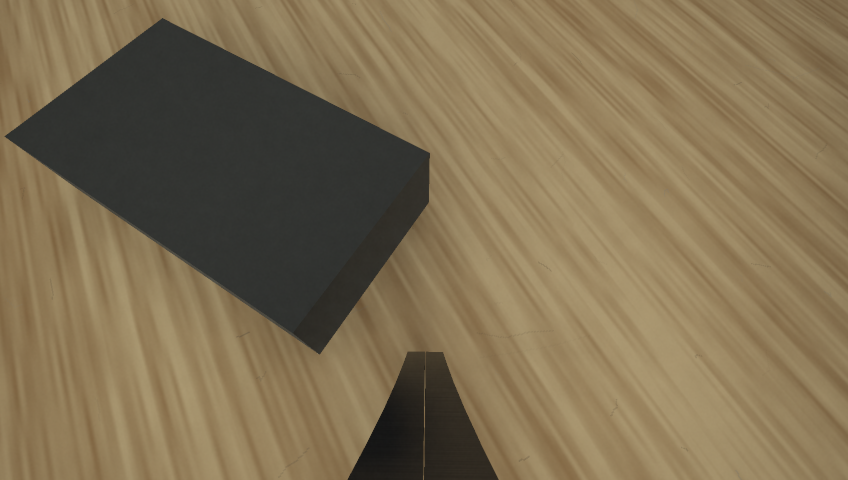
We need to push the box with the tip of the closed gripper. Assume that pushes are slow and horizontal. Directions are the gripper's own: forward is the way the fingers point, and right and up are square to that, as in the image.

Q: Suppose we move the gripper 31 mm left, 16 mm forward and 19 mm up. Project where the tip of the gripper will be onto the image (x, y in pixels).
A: (321, 281)

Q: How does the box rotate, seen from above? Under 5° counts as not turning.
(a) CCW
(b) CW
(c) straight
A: c

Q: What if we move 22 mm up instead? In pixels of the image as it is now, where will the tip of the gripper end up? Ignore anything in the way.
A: (426, 295)
